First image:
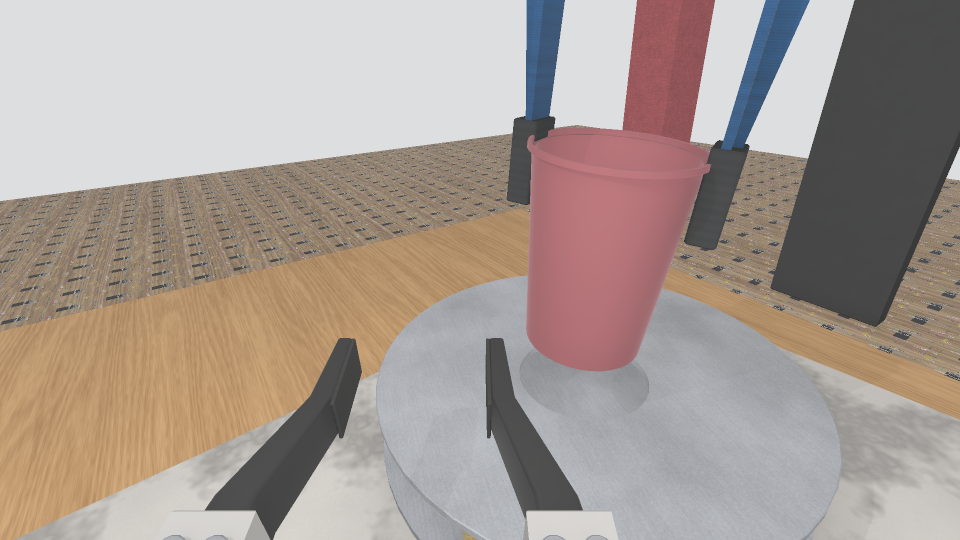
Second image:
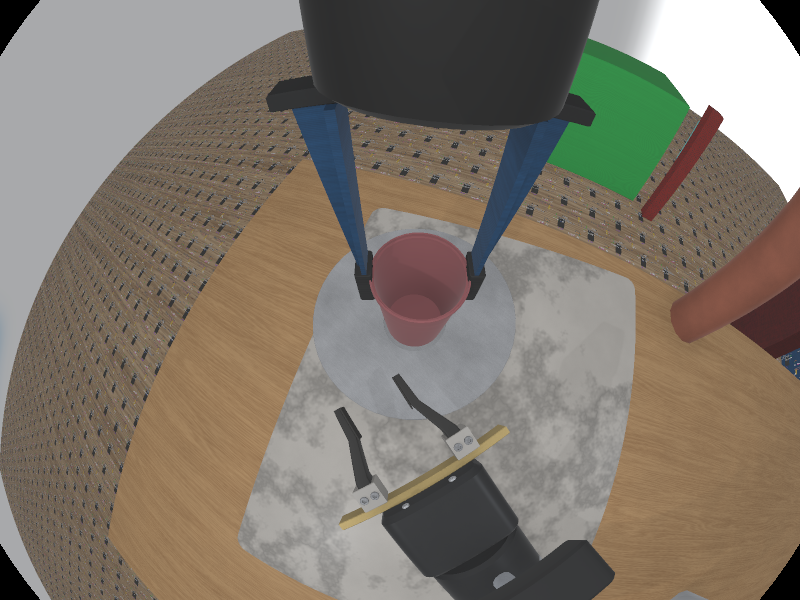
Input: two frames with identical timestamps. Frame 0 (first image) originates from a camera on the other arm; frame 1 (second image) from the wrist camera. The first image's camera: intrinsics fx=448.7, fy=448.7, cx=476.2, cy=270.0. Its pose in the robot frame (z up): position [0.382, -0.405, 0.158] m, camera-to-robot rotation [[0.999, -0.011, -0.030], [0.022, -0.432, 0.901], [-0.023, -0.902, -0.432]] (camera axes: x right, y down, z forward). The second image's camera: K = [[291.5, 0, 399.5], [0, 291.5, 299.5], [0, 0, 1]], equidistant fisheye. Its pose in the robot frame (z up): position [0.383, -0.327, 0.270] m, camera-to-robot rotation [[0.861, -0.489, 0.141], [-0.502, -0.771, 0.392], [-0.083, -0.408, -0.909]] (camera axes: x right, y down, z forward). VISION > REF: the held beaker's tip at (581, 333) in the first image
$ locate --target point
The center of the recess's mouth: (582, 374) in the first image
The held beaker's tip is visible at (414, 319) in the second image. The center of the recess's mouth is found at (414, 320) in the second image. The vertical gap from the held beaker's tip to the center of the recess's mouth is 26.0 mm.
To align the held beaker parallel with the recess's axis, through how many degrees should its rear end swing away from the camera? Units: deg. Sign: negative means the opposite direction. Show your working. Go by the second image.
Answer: If it were straight, the held beaker would be seen about 20° from end-on
It's seen about 20° from end-on
Its rear end leans 20 - 20 = 0°
Final answer: 0

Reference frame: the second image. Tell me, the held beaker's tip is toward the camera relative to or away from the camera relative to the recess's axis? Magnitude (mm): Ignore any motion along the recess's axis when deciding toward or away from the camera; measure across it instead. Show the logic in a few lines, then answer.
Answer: The second image: bottom at (414, 319), recess at (414, 320)
The first image: bottom at (581, 333), recess at (582, 374)
Let g be the gap along the axis, d the offset away from the second image's camera, and s the offset to the right in the second image
s ≈ -0.2 mm
In the second image it looks 1.1 mm out along the axis: 0.34 g + 0.94 d = 1.1
In the first image it looks 15.5 mm out along the axis: 0.79 g + 0.6 d - 0.12 s = 15.5
Solving: g = 25.8 mm, d = -8.2 mm
Final answer: 8.2 mm toward
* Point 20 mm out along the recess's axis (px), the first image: (586, 335)
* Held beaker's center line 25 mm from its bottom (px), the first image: (592, 278)
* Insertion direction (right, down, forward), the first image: [0.02, 0.90, 0.43]
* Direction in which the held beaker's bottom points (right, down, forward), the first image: [-0.04, 0.88, 0.48]
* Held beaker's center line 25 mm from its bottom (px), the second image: (416, 307)
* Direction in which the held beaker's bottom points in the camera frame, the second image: [0.00, 0.40, 0.92]
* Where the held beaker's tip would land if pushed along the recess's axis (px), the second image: (415, 329)
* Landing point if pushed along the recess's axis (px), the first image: (576, 386)

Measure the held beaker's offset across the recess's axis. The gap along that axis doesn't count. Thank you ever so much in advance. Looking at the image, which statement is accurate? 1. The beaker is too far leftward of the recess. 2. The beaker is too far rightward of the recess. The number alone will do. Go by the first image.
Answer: 1

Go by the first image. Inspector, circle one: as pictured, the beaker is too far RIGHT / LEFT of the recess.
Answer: Left
